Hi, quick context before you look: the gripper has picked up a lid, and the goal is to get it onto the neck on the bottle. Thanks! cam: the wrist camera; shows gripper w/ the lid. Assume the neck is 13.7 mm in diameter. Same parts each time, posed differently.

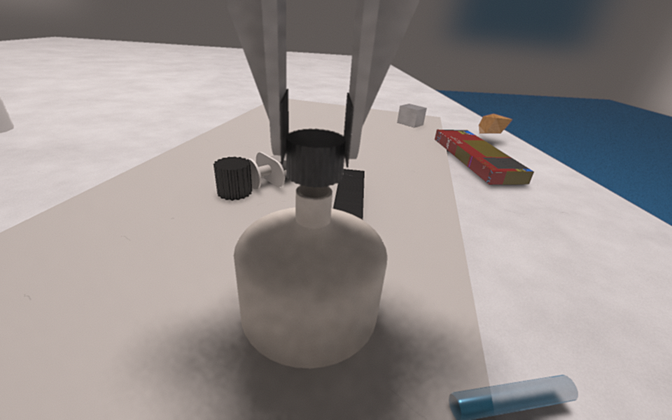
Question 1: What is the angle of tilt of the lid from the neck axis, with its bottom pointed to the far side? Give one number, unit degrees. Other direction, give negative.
0
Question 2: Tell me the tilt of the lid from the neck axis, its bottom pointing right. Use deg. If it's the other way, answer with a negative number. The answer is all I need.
0
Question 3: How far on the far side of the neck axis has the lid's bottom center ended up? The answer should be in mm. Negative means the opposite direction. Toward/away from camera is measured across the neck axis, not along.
0.0
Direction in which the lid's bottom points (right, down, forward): [-0.06, 0.87, 0.50]

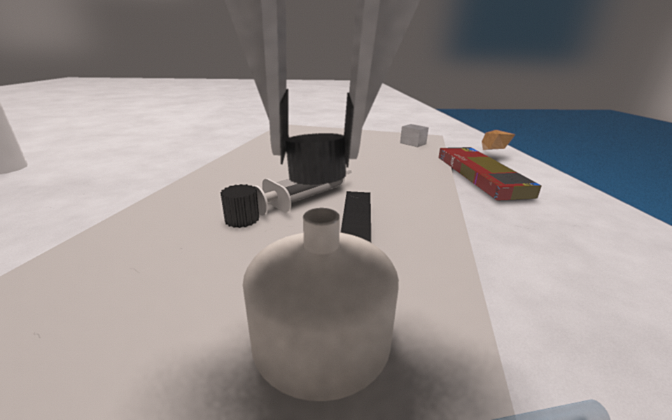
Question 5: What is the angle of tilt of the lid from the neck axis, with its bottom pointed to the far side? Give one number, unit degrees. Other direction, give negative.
-6
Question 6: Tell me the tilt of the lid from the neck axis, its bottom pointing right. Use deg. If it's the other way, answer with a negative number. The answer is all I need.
4
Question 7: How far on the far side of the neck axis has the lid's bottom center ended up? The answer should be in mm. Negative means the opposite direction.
2.7
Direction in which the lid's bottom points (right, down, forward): [0.05, 0.94, 0.35]

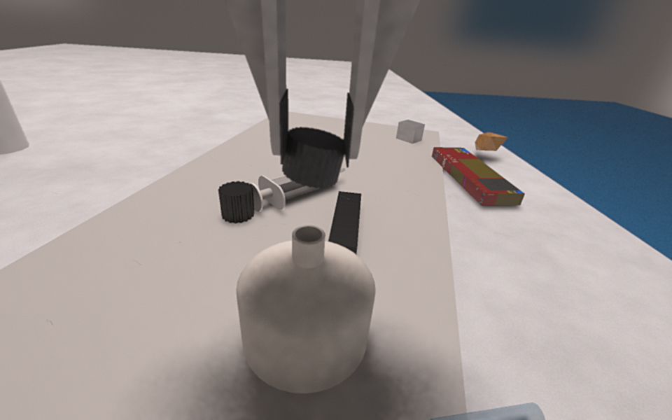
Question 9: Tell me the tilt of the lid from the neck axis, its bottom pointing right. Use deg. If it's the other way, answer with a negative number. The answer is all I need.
-10
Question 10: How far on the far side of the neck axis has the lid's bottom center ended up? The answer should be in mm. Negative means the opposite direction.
-2.9
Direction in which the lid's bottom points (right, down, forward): [-0.23, 0.85, 0.48]
